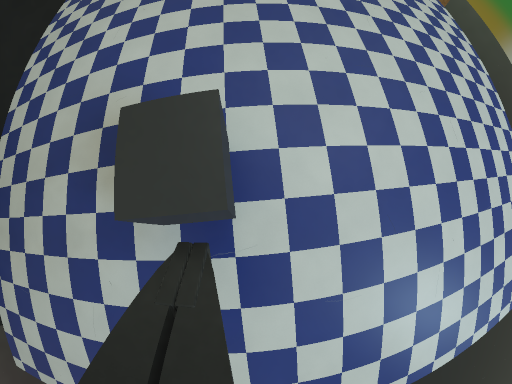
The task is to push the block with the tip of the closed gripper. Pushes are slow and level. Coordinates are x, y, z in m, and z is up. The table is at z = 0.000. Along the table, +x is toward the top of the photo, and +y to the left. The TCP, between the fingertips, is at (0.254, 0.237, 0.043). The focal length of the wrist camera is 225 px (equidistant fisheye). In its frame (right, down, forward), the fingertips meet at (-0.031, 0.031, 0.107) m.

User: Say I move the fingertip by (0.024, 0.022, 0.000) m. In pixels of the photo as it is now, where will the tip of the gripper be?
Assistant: (156, 206)

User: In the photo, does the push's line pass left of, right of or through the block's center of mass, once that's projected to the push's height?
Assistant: Left of it

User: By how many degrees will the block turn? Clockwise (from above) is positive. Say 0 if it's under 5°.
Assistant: 17
